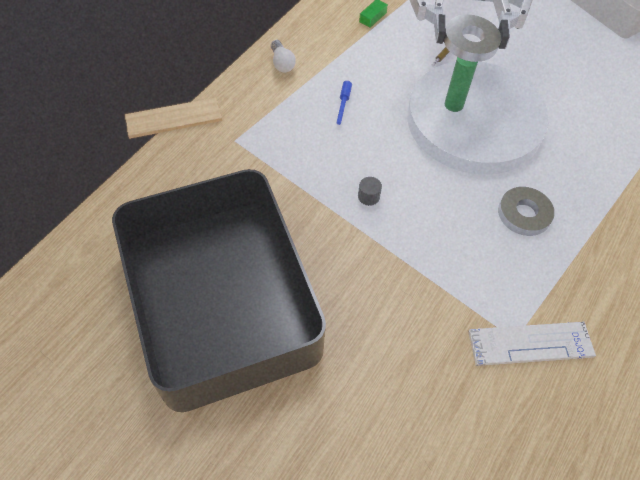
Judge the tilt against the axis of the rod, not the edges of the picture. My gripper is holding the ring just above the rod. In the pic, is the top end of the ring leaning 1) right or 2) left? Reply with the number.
1
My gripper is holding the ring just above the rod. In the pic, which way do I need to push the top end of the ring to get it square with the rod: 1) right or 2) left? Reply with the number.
2
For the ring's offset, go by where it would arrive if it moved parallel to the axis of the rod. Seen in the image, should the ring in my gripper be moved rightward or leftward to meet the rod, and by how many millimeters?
Rightward, 2.2 mm
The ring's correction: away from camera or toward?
Away from the camera.
